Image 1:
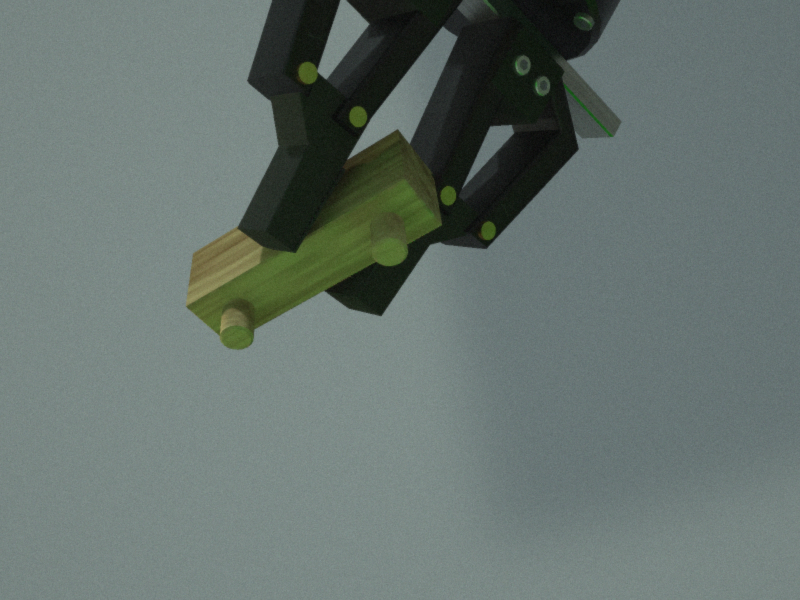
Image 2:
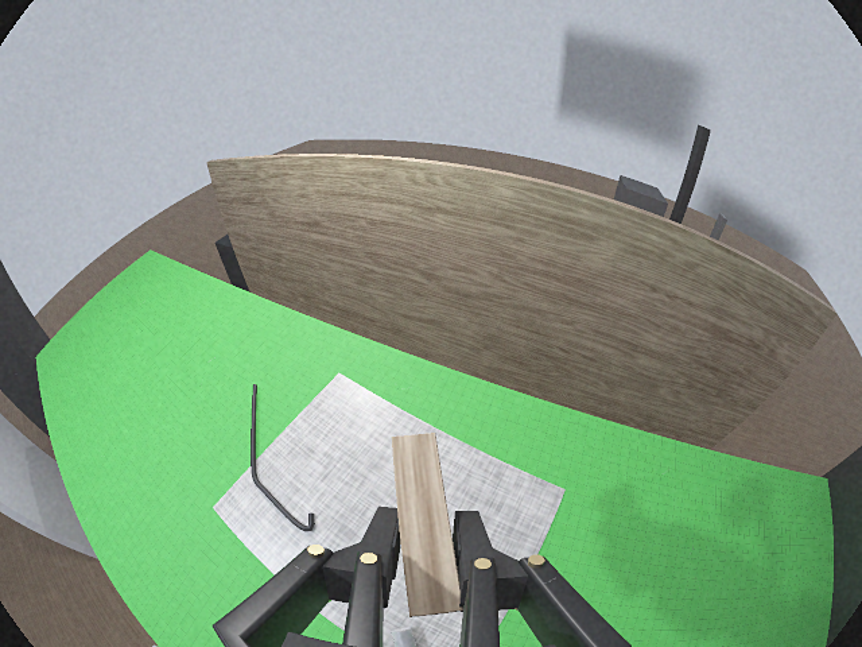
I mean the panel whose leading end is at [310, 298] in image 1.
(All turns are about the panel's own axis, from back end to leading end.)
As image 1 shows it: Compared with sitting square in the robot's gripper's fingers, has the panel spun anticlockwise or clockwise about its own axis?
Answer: Clockwise
